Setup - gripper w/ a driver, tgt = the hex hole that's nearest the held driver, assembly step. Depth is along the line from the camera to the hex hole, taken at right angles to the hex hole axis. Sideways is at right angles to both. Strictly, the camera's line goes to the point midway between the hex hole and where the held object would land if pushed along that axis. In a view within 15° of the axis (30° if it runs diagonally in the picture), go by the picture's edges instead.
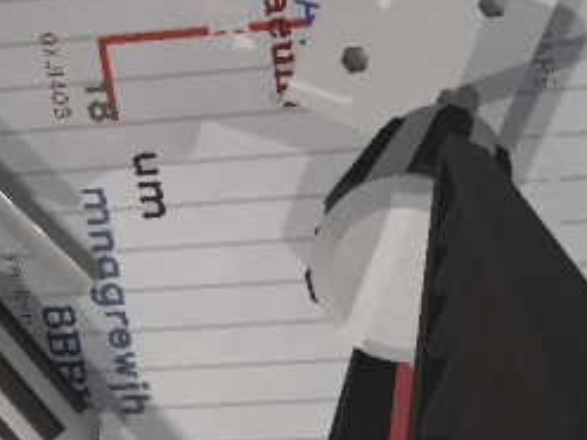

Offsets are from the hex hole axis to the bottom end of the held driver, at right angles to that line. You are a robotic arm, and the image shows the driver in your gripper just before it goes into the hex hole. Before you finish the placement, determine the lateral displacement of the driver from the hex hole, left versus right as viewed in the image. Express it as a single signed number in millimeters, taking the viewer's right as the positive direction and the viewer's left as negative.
+4 mm

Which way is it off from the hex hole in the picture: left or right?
Right

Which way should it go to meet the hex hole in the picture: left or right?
Left

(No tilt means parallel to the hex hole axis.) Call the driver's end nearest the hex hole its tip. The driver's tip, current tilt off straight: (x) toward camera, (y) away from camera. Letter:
y

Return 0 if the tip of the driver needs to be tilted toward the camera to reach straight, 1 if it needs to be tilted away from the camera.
0

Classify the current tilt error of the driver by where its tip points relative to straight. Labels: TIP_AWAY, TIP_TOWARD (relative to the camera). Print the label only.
TIP_AWAY

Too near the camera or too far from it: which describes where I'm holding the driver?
Too near the camera.
